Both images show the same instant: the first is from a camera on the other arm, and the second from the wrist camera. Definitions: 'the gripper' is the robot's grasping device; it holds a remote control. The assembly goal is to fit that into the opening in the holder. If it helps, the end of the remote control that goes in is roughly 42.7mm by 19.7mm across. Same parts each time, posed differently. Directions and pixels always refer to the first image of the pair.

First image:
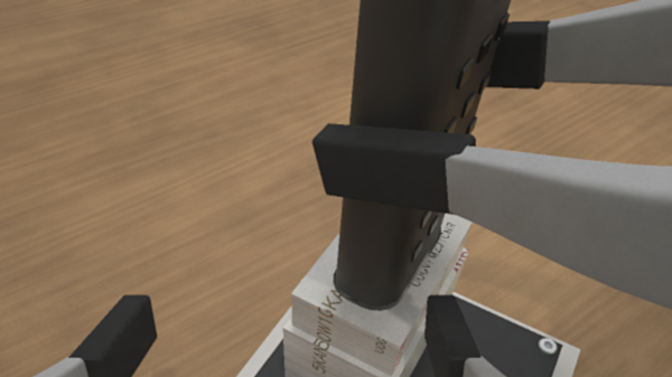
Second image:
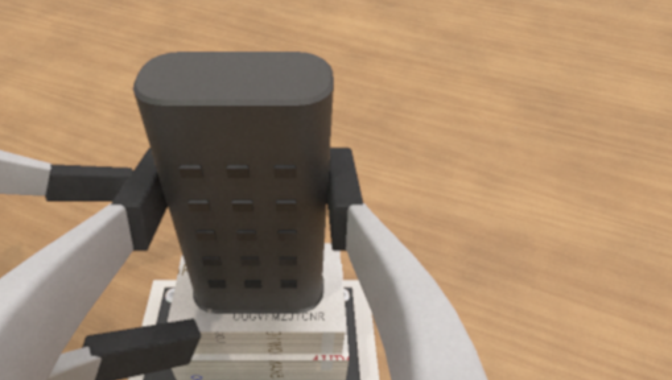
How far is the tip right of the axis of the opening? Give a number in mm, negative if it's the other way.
0.0
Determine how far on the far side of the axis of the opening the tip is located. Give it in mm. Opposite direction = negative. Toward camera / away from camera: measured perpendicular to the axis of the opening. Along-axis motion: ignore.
0.0
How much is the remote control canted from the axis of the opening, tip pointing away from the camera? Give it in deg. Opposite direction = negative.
0
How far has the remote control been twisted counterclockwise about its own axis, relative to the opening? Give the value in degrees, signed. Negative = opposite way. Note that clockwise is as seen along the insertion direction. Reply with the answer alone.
0
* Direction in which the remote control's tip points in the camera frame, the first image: [-0.07, 0.59, 0.80]

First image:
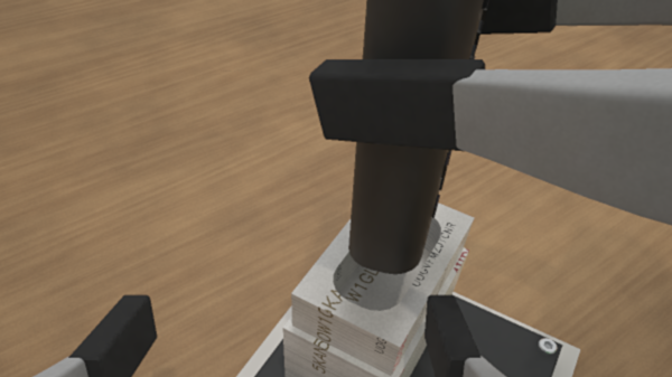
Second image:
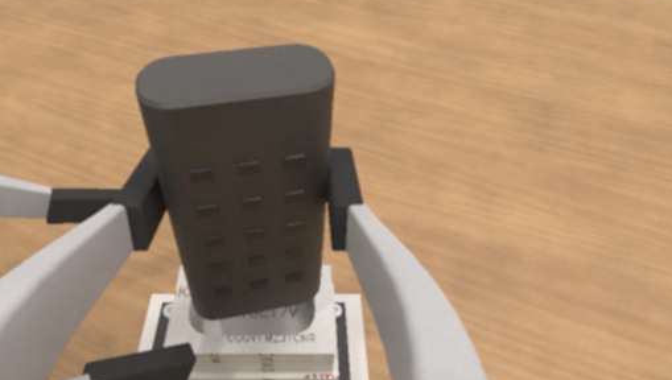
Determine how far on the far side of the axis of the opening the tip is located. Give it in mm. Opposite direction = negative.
2.4
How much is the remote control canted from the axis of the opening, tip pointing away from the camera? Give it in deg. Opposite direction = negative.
-1
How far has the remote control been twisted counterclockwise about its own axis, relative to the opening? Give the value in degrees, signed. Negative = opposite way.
13
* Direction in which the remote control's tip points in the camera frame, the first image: [-0.05, 0.61, 0.79]
